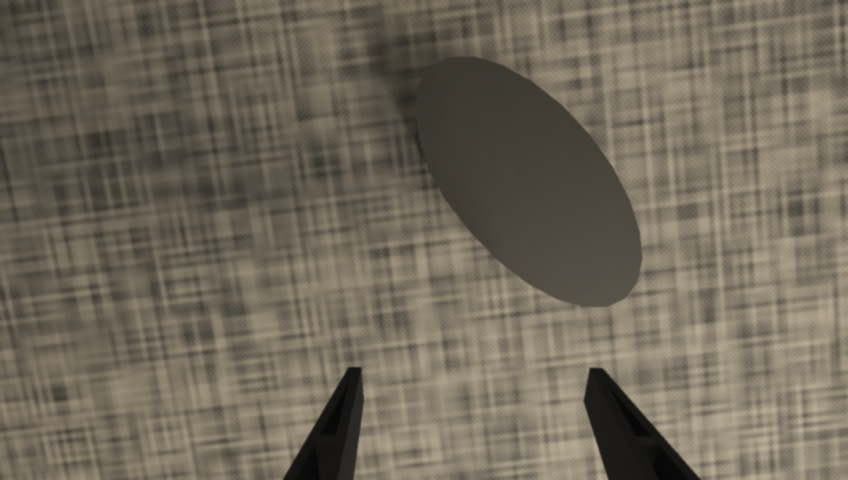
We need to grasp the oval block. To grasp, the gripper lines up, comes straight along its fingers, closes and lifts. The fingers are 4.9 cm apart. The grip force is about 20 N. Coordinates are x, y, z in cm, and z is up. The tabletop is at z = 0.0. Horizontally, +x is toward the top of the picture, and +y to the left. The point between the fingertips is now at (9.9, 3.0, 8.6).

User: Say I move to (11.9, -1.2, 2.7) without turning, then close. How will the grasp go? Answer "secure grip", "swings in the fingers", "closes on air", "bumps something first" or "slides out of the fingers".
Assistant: bumps something first
